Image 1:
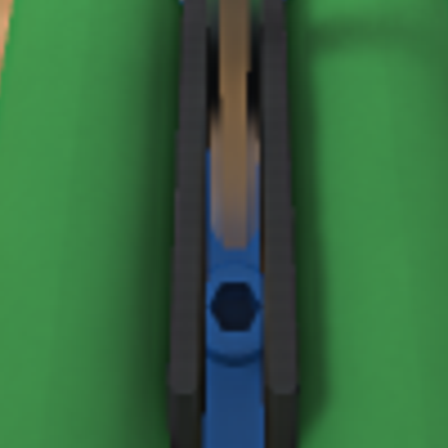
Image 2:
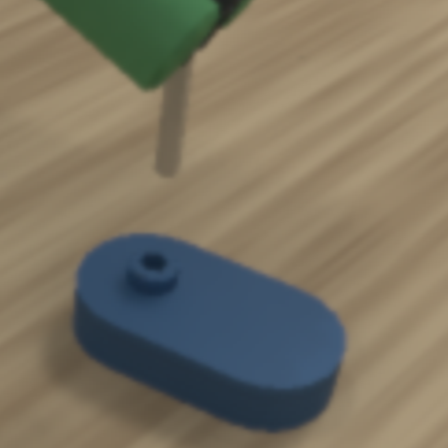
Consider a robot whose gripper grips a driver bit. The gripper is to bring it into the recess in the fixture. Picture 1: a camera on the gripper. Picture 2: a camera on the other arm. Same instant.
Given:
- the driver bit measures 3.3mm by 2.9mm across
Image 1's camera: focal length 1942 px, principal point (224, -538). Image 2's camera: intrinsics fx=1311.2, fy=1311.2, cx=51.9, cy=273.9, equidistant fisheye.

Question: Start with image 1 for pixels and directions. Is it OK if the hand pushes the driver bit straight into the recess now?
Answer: Yes. It's lined up and straight, so guide it straight in.
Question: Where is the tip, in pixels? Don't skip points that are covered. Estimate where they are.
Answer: (234, 230)
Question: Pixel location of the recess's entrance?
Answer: (234, 306)
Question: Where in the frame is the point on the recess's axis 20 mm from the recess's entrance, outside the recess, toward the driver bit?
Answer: (234, 210)
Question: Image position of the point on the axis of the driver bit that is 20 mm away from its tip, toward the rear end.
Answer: (234, 117)
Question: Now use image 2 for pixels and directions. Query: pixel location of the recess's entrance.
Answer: (153, 262)
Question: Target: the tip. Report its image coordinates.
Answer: (166, 171)
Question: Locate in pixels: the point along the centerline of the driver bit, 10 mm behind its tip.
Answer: (174, 107)
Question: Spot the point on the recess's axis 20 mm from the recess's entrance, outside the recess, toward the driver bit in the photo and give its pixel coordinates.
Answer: (168, 143)
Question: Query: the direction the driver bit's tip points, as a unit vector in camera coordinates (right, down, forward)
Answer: [-0.05, 0.76, 0.65]
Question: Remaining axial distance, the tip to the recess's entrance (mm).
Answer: 15.6 mm
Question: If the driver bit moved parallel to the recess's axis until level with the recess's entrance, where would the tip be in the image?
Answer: (155, 262)
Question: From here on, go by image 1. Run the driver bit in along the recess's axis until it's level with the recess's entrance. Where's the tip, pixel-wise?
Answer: (234, 303)
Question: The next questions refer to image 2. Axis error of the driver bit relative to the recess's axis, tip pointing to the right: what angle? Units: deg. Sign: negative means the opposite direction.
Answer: 0
